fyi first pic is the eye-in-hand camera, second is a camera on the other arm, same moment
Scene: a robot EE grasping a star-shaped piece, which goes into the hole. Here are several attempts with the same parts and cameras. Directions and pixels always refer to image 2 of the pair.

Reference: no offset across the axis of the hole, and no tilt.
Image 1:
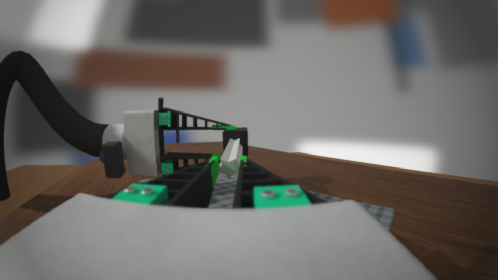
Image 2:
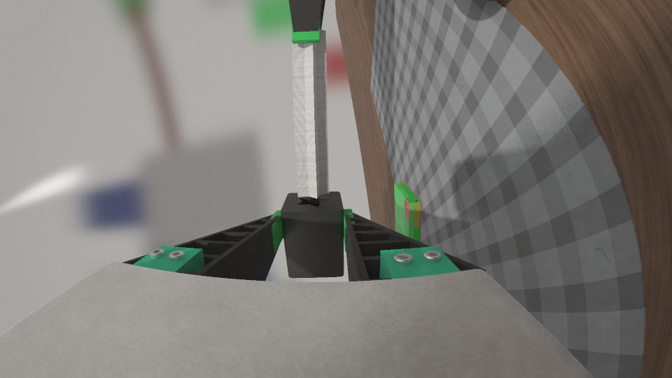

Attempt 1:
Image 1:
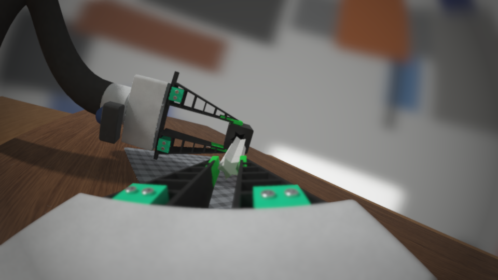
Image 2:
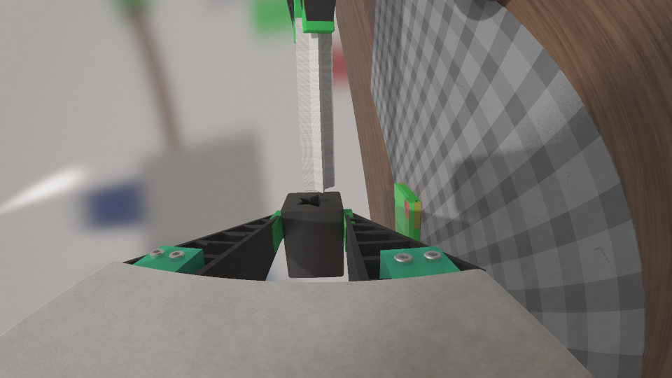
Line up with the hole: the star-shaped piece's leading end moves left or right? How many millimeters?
left, 3.9 mm
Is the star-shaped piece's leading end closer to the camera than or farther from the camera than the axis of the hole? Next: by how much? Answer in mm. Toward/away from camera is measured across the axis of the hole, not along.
farther, 1.9 mm
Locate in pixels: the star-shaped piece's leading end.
[318, 187]

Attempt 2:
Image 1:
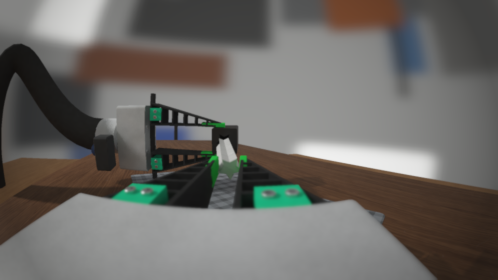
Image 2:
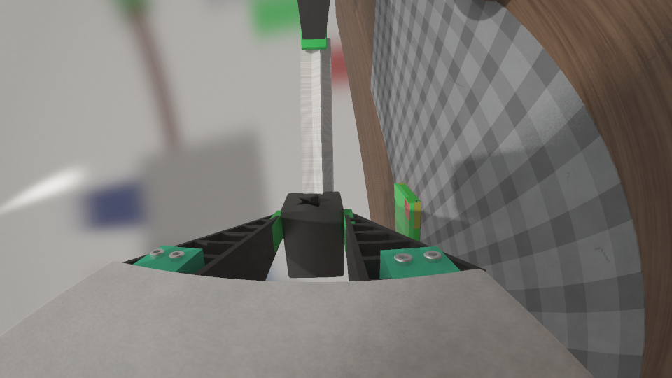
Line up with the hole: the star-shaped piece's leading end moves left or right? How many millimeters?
left, 3.0 mm
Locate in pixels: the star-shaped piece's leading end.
[317, 192]

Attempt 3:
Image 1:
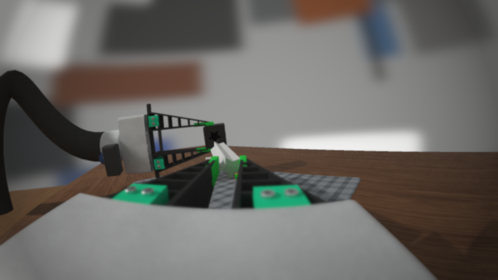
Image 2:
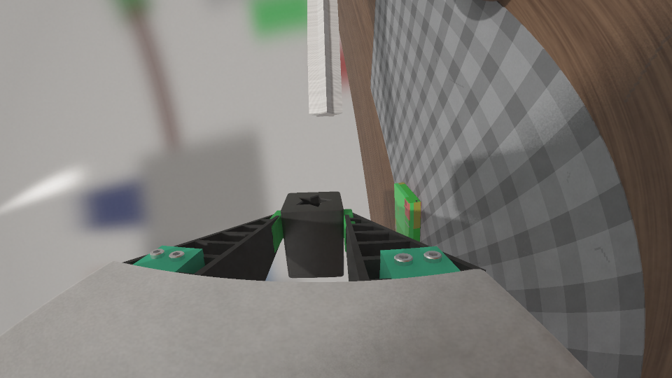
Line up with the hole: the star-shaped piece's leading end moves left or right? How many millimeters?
left, 9.8 mm
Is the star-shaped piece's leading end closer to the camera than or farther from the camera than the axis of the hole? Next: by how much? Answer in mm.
farther, 5.9 mm
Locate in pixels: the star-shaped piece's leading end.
[325, 115]

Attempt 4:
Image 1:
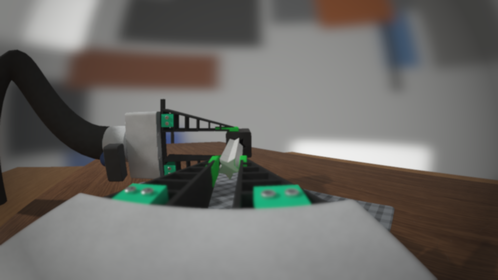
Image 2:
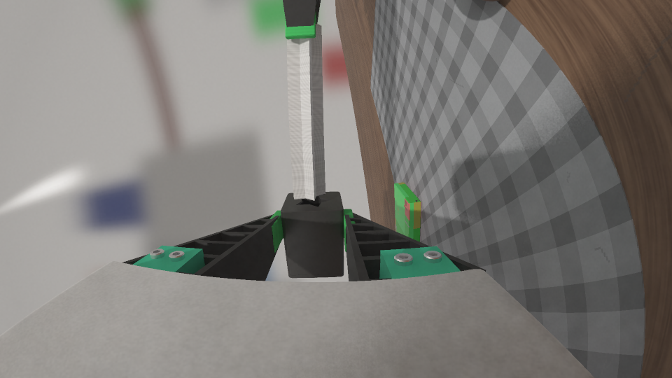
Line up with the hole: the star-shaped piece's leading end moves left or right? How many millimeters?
right, 2.6 mm
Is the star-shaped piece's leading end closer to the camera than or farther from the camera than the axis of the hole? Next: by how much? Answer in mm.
closer, 4.7 mm
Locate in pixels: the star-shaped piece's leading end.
[308, 195]
